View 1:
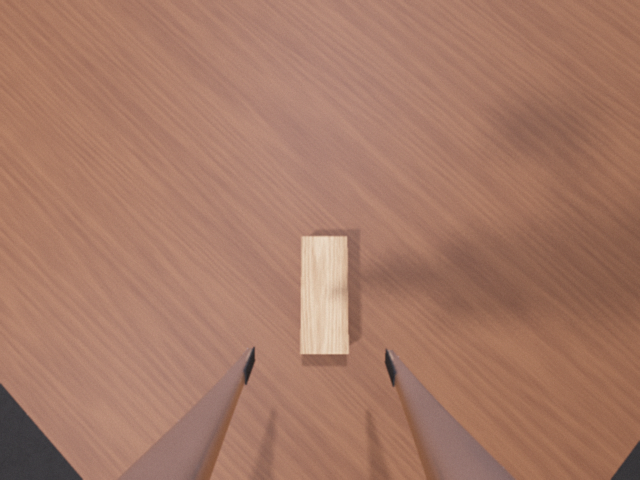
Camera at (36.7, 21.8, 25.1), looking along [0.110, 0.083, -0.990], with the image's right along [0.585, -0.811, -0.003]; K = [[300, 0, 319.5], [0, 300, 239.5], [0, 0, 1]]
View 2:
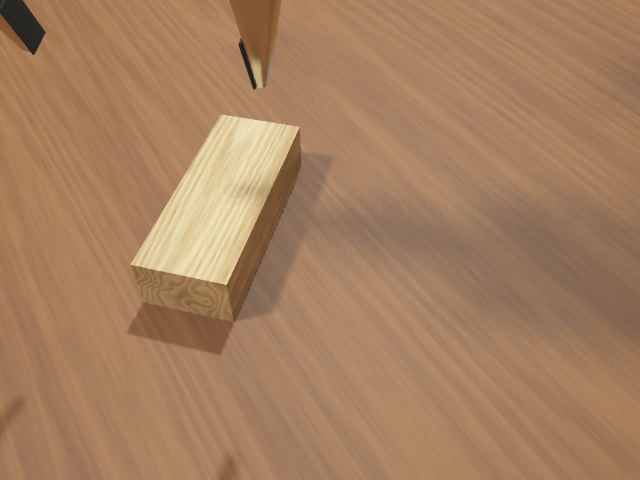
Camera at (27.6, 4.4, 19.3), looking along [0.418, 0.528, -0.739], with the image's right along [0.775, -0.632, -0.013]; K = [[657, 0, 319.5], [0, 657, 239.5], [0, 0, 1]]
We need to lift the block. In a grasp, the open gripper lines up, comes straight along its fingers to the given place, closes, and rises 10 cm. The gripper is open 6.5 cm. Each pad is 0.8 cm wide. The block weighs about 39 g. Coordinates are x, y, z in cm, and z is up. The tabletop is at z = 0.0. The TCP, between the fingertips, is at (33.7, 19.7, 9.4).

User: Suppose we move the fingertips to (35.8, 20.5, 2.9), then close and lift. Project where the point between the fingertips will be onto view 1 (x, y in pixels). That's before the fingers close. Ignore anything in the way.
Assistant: (329, 301)

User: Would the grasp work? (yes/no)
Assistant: no
